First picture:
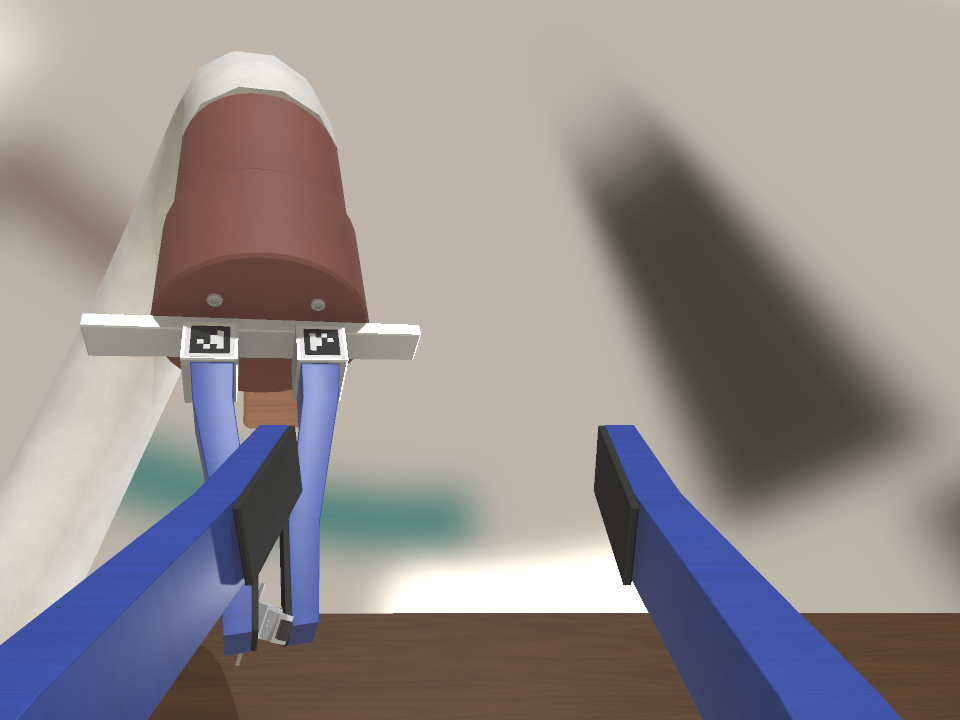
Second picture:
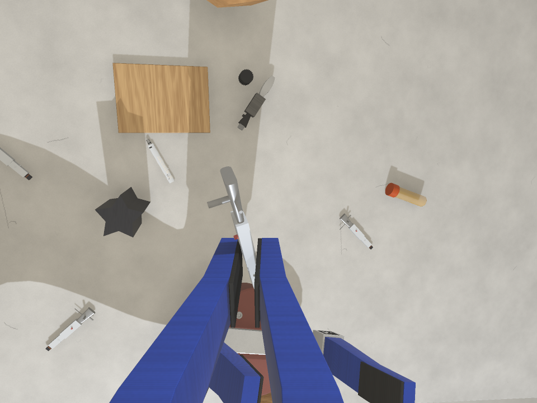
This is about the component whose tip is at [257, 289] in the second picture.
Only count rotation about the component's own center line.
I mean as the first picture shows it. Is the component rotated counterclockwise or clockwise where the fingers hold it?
Clockwise
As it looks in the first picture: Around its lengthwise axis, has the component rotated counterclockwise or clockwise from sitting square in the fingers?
Clockwise
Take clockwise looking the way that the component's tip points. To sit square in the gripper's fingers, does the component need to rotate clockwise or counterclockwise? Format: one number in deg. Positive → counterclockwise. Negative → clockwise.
-19
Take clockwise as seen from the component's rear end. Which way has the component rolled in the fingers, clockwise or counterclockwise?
Counterclockwise
